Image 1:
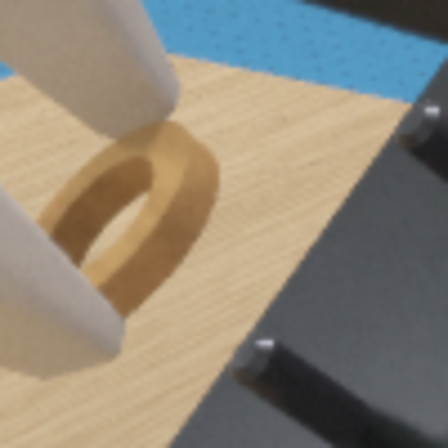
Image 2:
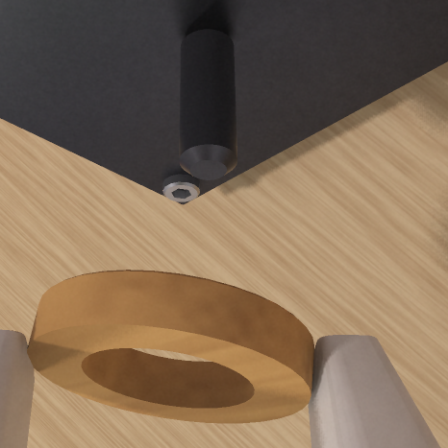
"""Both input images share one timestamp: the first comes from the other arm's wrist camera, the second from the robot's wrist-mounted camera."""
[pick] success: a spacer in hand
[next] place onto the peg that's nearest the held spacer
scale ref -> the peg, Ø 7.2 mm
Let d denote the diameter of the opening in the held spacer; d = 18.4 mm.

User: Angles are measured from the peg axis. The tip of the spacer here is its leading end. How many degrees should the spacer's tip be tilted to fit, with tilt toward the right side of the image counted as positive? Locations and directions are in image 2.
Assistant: -8°

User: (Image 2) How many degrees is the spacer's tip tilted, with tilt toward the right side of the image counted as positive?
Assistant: 8°

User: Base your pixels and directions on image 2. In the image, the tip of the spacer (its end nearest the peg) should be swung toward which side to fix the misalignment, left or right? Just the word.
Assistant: left

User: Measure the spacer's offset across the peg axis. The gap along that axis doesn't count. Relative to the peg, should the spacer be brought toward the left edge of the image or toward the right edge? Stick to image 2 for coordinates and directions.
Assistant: It should be brought toward the right edge.
